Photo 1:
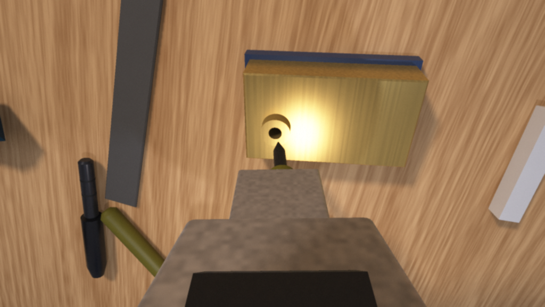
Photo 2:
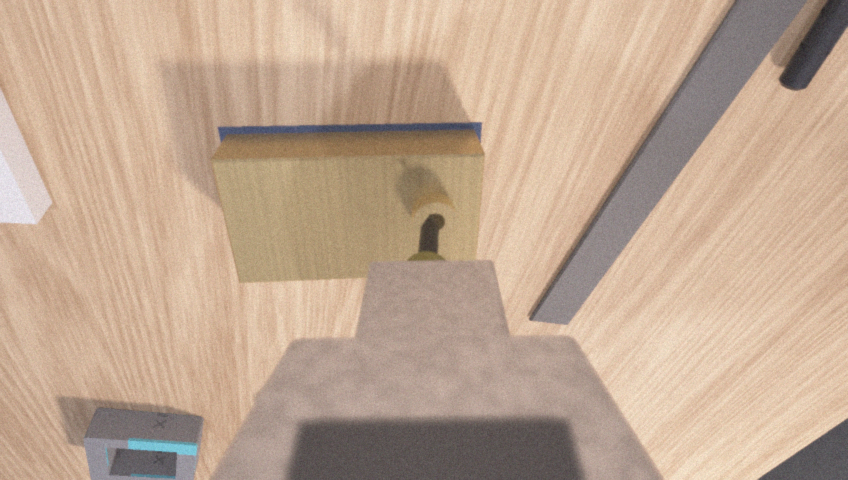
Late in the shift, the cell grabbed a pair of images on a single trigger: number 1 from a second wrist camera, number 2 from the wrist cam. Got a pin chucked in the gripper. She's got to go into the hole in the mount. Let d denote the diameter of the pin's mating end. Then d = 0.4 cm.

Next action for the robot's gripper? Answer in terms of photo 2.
Tilt the pin's rear end 7° to the right, pivoting on its tip. Shift the pin 1 mm to the right and 3 mm away from the viewer. Then guide it straight in.
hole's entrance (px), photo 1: (275, 133)
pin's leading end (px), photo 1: (278, 142)
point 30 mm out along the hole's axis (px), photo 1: (265, 186)
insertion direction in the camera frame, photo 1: [0.09, -0.55, 0.83]
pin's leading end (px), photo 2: (430, 215)
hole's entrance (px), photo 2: (435, 222)
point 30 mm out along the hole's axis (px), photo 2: (451, 307)
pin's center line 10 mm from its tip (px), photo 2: (428, 239)
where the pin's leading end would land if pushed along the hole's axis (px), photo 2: (430, 212)
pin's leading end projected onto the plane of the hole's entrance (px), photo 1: (278, 140)
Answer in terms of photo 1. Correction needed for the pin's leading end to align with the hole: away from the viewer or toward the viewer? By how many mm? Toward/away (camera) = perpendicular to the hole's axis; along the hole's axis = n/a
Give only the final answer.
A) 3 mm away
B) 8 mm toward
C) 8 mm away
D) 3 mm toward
D
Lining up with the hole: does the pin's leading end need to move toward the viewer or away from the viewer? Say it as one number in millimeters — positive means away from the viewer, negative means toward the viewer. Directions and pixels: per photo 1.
-3
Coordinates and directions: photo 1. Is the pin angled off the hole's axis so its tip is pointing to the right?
no
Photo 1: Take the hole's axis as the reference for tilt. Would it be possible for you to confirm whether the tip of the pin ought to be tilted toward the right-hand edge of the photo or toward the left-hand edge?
It ought to be tilted toward the right-hand edge.
